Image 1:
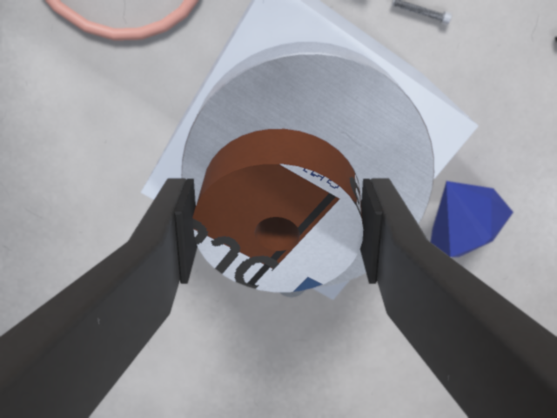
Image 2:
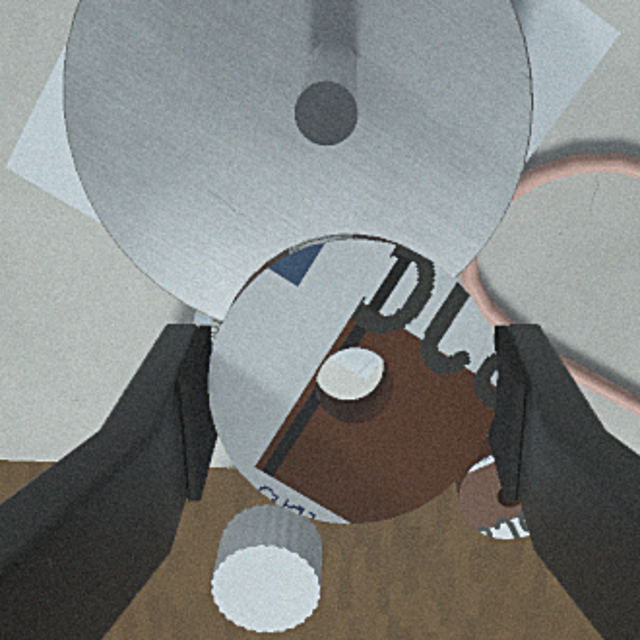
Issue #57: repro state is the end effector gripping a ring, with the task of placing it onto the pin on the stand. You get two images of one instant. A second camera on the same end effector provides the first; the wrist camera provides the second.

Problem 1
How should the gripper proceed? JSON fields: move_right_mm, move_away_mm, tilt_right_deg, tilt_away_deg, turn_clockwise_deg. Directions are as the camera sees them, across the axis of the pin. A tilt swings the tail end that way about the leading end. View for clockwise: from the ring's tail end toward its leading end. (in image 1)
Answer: {"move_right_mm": 2.1, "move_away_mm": 33.6, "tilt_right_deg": 4, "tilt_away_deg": -14, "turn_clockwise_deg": 0}
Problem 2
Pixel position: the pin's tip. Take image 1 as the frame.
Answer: [291, 284]
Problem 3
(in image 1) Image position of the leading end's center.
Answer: [280, 195]
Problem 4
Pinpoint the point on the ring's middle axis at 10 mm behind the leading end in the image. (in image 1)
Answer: [278, 222]
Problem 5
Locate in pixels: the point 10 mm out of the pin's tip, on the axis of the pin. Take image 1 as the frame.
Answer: [292, 304]
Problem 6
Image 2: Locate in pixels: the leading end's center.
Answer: [348, 365]
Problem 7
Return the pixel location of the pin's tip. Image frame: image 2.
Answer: [326, 113]
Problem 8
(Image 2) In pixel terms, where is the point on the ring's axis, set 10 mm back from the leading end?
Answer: [352, 380]
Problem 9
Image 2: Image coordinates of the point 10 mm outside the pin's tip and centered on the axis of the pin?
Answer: [324, 127]
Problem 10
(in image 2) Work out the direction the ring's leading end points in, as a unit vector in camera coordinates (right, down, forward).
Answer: [-0.06, -0.21, 0.98]
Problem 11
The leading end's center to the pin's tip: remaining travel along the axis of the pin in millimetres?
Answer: 13 mm
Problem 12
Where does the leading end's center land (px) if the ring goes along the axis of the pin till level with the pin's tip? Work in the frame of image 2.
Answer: [348, 332]
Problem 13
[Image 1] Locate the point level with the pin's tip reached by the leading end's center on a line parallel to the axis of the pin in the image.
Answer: [280, 176]
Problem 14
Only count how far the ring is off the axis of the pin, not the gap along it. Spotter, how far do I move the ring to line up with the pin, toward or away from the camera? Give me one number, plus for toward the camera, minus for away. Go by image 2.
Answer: +33 mm
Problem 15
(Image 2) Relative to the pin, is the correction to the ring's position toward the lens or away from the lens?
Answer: Toward the lens
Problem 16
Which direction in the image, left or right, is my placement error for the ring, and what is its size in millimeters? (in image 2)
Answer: Right, 5 mm
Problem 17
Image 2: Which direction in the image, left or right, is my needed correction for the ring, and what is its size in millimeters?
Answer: Left, 5 mm
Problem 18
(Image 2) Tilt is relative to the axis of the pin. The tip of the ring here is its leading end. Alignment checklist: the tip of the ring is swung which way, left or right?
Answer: left
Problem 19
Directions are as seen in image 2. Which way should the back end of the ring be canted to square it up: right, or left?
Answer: It should be canted left.
